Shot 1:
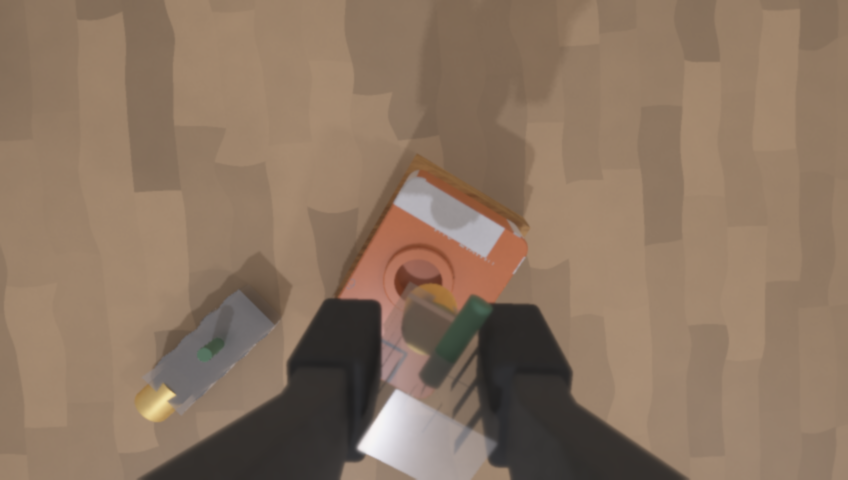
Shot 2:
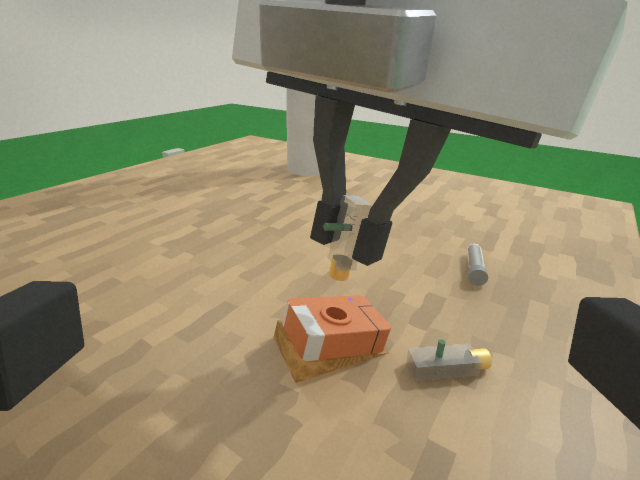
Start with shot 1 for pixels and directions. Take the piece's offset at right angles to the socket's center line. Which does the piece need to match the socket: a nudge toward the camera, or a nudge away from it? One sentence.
It needs a nudge away from the camera.
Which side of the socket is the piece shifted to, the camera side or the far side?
The camera side, 3.2 mm.
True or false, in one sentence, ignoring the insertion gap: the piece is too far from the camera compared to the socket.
False, it is not too far from the camera.
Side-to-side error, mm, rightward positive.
3.5 mm
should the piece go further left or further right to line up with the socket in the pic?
further left
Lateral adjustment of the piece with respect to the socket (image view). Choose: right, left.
Left
